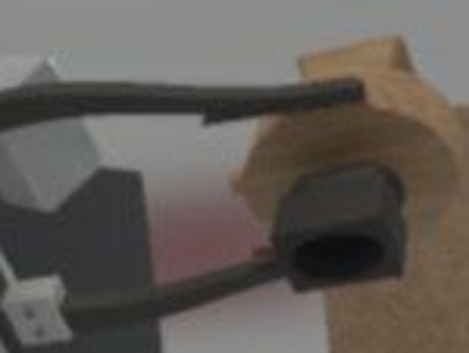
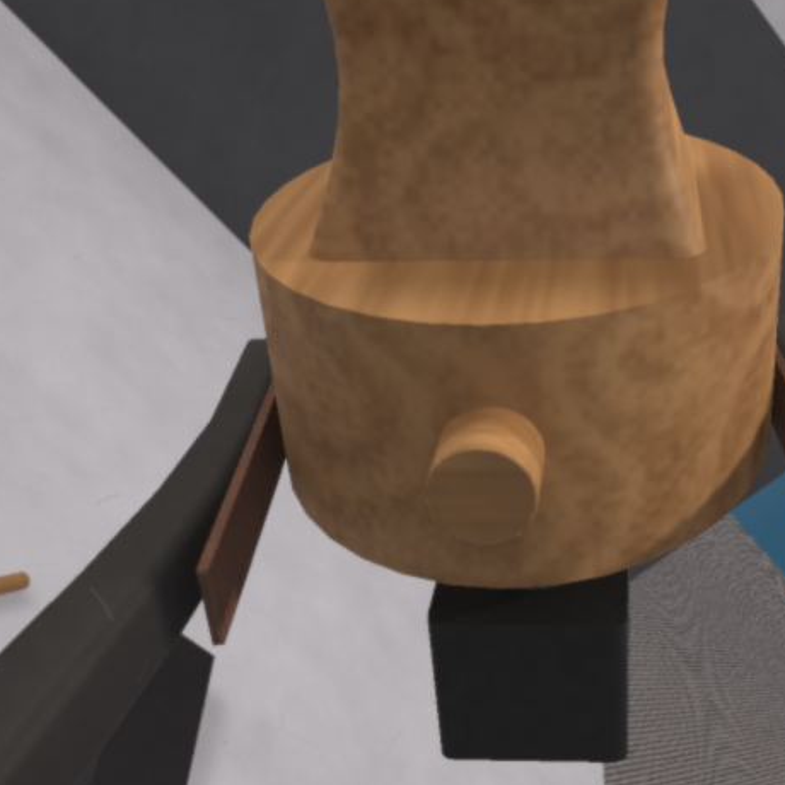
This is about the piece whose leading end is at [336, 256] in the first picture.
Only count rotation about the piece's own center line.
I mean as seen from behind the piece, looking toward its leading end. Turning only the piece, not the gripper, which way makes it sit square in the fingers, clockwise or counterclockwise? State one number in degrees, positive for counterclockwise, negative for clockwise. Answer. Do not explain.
6

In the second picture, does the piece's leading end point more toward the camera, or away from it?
Away
